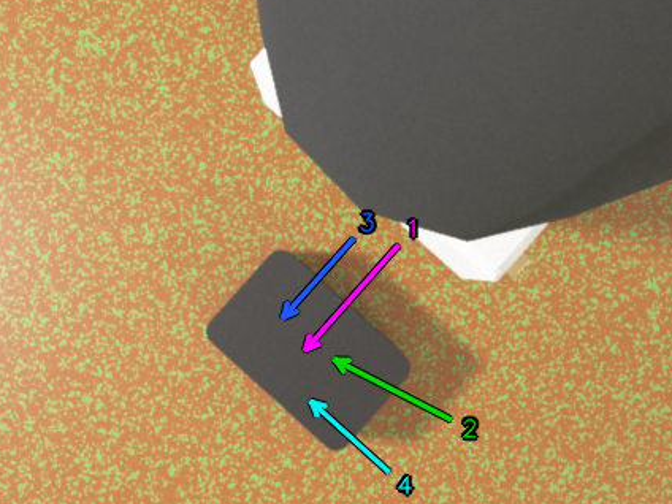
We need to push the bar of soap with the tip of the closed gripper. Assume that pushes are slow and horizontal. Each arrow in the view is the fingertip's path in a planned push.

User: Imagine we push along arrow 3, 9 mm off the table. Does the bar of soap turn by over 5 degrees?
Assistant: Yes
